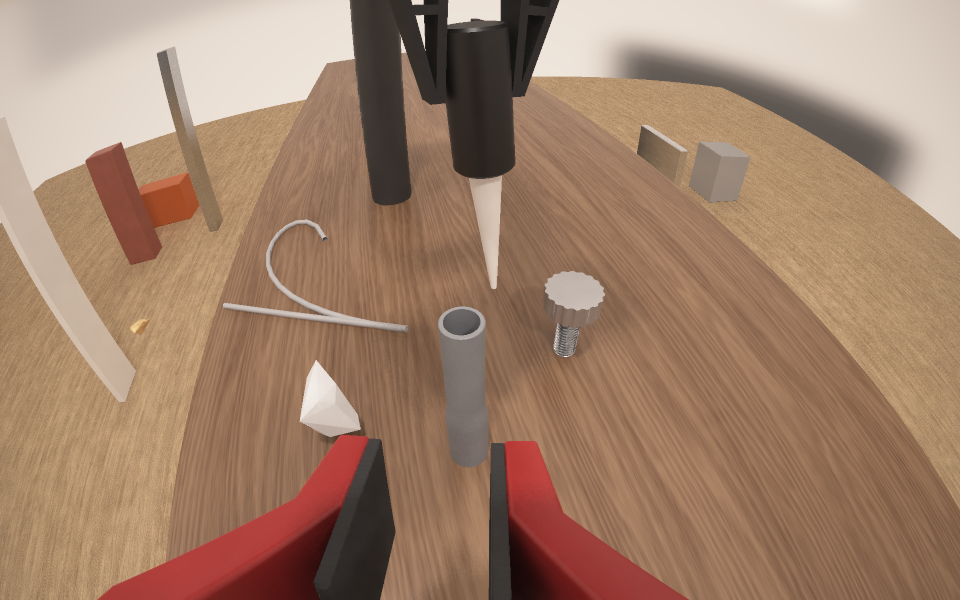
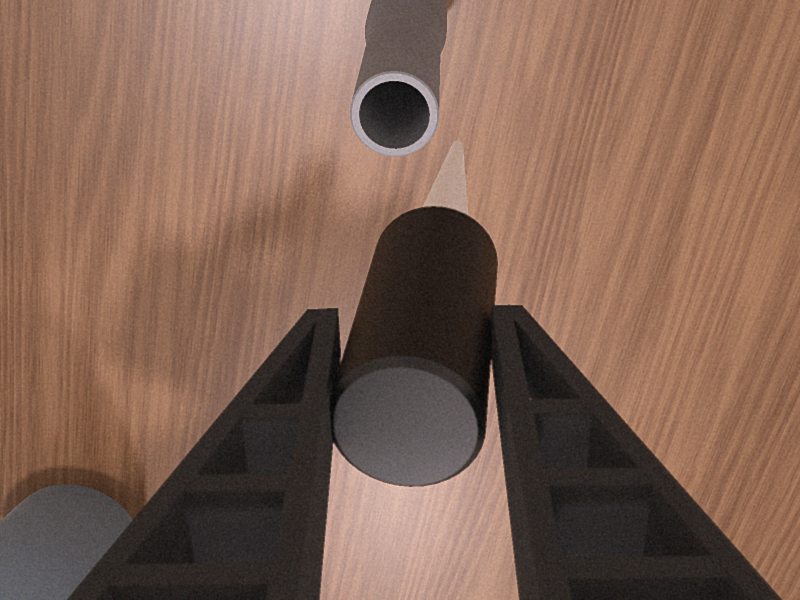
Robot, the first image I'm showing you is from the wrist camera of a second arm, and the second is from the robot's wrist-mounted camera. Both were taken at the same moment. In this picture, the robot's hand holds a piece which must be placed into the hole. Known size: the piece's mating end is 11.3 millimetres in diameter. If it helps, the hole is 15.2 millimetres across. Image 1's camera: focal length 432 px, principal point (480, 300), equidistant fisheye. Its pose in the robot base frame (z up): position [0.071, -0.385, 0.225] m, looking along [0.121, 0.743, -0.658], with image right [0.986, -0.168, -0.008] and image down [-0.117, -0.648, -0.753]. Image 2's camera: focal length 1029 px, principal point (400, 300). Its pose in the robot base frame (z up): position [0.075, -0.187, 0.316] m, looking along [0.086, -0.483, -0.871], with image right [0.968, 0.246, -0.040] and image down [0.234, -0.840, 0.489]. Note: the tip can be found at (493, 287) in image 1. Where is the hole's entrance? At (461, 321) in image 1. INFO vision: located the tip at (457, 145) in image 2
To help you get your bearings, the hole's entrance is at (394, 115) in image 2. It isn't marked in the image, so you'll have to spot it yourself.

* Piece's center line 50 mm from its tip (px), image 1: (484, 168)
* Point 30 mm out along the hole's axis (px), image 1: (458, 260)
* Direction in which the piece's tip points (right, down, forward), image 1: [0.08, 0.73, 0.68]
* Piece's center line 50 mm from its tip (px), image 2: (436, 257)
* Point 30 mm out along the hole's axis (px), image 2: (387, 168)
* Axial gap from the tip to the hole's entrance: 14.3 mm
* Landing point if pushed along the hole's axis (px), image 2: (456, 121)
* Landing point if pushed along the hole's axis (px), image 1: (493, 314)
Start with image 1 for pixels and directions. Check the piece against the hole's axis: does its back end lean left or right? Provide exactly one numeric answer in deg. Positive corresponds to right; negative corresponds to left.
-4
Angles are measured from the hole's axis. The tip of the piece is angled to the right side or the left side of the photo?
It is angled to the right side.
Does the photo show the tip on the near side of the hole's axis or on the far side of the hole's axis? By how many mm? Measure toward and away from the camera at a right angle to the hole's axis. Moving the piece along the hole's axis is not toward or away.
Far side, 4.1 mm
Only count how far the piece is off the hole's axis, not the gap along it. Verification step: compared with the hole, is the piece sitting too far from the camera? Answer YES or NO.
YES
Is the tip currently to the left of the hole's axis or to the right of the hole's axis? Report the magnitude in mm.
Right, 12.8 mm
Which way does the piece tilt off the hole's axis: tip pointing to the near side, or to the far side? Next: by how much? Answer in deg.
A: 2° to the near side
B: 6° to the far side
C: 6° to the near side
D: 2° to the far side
D
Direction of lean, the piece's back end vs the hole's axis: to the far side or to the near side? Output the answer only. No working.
Near side
